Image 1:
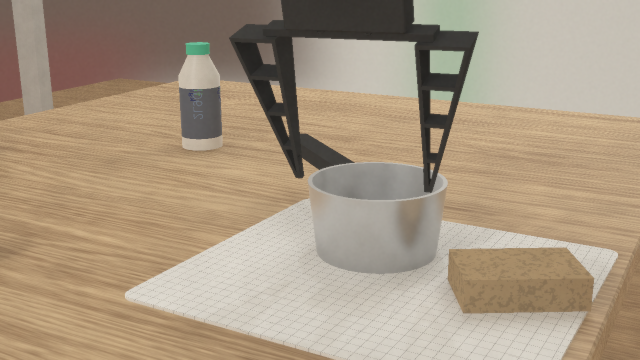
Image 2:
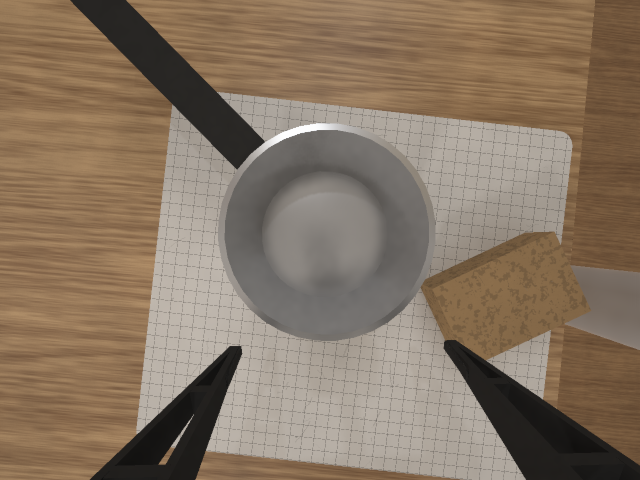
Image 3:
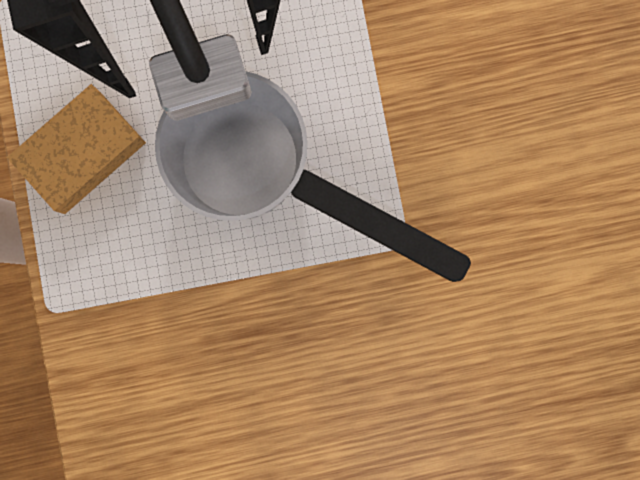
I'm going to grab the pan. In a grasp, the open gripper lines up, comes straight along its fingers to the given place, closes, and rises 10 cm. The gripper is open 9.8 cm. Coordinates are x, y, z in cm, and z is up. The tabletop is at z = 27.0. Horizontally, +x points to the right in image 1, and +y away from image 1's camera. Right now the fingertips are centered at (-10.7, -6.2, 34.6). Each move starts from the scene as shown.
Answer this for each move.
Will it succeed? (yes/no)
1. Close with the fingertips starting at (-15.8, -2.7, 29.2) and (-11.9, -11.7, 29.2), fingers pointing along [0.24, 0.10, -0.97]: no
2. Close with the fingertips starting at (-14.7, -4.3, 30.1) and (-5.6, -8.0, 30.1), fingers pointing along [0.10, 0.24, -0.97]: no
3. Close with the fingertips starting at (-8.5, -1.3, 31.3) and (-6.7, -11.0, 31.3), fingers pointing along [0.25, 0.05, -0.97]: yes
